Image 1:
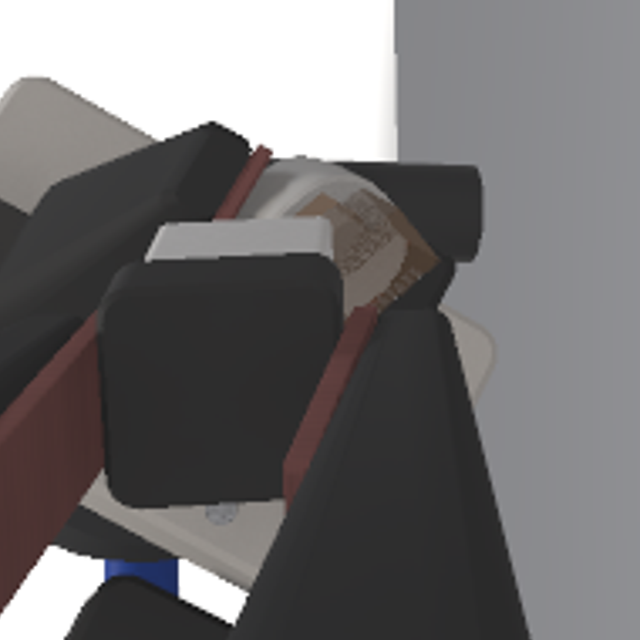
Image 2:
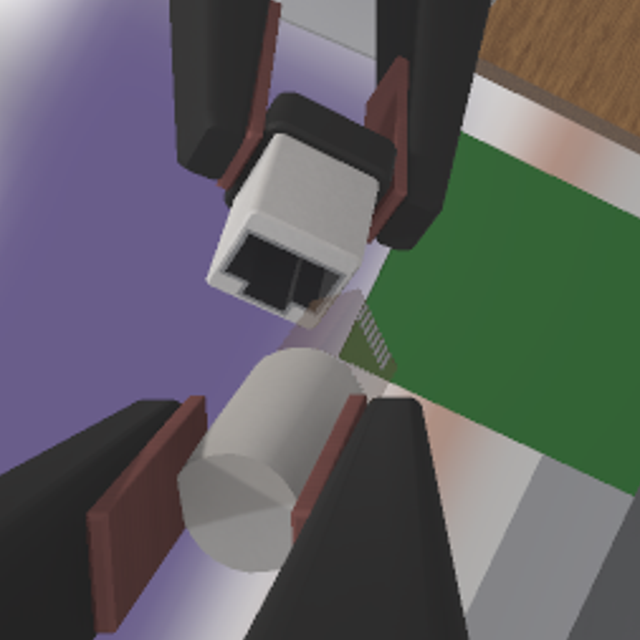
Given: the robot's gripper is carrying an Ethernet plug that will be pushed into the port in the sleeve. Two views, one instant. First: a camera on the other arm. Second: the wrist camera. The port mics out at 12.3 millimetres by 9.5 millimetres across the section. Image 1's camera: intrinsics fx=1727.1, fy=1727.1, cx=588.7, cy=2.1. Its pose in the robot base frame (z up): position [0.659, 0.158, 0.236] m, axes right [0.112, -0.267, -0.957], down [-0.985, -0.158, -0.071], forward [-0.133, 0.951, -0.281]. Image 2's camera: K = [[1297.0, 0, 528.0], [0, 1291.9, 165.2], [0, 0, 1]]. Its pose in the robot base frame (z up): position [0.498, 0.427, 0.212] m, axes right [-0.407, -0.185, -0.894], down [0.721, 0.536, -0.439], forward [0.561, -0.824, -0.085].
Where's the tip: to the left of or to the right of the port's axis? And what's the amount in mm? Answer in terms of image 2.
Right, 10 mm
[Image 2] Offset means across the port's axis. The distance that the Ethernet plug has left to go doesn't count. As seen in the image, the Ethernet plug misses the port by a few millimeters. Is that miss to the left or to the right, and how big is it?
To the right, 10 mm
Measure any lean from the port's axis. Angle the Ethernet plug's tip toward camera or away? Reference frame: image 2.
toward
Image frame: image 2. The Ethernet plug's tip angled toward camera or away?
away
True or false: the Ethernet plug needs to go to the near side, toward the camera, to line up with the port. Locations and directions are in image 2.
True
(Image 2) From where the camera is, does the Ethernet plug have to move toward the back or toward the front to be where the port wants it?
front
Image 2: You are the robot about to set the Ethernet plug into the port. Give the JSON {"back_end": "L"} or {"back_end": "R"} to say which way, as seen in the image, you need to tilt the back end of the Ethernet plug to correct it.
{"back_end": "R"}
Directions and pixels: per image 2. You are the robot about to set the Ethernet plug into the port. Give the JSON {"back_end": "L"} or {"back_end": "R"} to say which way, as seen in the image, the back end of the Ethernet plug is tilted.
{"back_end": "L"}
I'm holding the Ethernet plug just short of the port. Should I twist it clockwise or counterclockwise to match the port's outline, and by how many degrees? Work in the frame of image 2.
Counterclockwise, 35 degrees.
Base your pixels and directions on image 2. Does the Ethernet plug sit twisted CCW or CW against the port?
It sits twisted 35° CW.
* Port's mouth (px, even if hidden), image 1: (249, 297)
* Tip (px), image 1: (372, 275)
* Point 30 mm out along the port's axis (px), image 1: (273, 209)
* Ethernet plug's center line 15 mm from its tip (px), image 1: (335, 249)
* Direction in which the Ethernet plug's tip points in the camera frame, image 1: [0.36, 0.03, -0.93]
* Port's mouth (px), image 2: (282, 273)
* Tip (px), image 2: (356, 333)
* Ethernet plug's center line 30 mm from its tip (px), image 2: (260, 483)
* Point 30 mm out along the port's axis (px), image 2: (228, 464)
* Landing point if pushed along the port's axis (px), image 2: (360, 309)
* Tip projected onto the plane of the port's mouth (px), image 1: (371, 289)
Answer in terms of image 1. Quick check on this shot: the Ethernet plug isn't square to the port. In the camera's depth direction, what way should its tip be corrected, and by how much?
Away from the camera, 9°
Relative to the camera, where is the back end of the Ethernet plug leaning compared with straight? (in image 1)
Away from the camera
